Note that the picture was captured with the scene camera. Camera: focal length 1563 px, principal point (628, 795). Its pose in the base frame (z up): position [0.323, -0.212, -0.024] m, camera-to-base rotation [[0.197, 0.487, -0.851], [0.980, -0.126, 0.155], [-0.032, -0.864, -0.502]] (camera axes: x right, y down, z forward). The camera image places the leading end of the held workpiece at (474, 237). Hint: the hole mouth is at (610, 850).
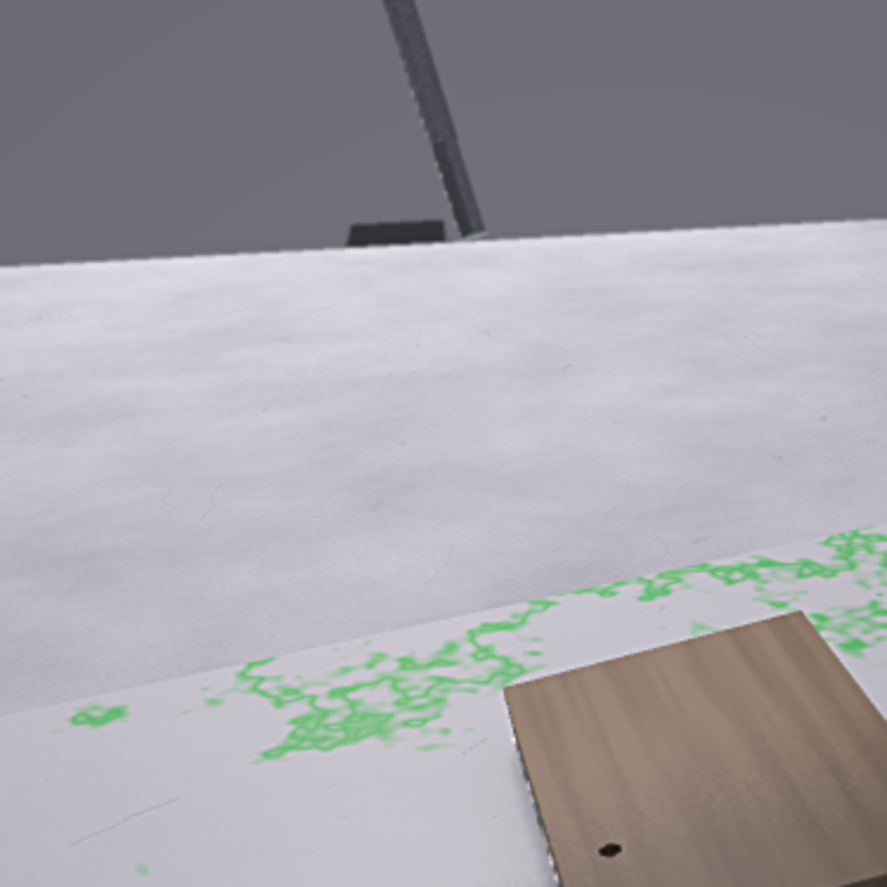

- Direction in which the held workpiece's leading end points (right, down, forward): [0.30, 0.94, 0.18]
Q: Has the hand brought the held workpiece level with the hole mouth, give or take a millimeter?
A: No
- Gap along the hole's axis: 81.4 mm
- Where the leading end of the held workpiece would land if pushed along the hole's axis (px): (612, 847)
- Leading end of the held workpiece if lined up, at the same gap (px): (471, 239)
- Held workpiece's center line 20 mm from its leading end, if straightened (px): (429, 38)
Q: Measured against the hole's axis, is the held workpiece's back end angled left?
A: Yes
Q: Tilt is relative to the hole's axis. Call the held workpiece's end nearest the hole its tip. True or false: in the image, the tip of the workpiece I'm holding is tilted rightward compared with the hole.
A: True
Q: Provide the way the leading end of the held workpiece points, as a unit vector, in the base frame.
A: [0.36, 0.21, -0.91]
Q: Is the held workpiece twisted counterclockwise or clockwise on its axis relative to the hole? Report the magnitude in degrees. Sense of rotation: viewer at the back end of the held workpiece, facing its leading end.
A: Can't tell exactly from this view: probably between 10 degrees clockwise and 27 degrees counterclockwise. I'd look again from closer, or from another side.
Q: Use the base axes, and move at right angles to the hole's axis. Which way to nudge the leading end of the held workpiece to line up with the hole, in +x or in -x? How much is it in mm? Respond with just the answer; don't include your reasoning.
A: +x, 0.5 mm
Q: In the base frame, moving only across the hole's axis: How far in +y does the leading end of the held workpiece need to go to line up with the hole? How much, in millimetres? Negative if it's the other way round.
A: -0.3
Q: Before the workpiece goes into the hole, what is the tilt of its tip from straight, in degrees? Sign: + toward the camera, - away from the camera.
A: +21°
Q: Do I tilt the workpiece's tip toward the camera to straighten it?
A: No.
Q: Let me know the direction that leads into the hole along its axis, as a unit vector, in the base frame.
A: [0.00, 0.15, -0.99]
